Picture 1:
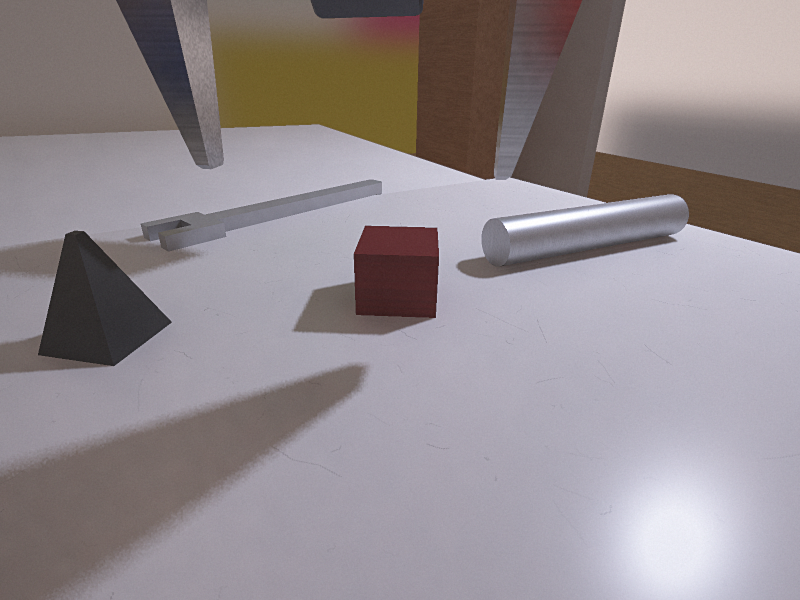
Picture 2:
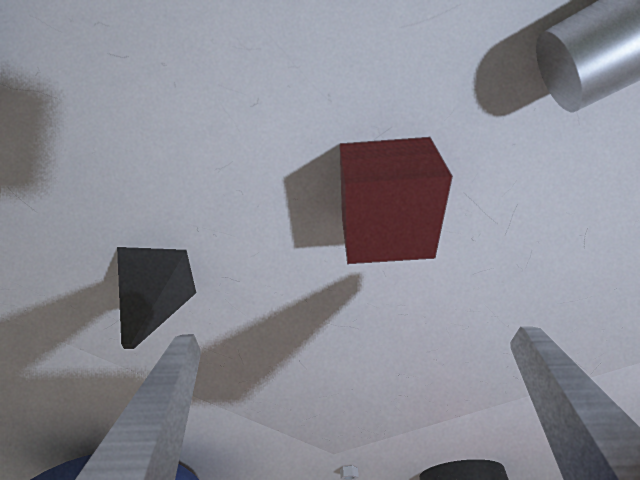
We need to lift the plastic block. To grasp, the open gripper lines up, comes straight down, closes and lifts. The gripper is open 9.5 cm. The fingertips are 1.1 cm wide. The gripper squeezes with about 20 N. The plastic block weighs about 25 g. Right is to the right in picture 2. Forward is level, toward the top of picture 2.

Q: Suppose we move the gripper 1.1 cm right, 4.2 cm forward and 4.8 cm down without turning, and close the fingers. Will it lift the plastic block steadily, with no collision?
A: No.
